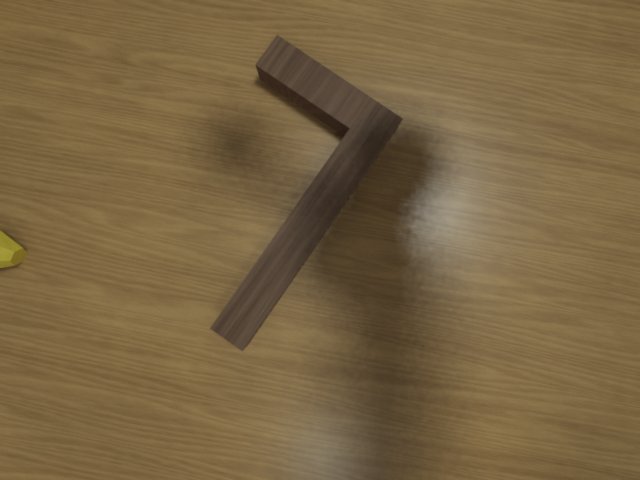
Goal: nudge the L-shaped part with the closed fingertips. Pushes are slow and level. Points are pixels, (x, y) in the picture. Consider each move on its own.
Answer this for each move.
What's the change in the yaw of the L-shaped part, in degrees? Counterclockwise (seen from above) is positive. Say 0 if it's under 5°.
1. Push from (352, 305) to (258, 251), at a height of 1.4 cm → -18
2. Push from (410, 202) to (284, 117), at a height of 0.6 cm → 35
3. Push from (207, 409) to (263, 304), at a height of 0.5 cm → 0
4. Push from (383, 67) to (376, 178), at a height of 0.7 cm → -18
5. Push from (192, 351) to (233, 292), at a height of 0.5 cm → 0
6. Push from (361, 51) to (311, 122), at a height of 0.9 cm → 7
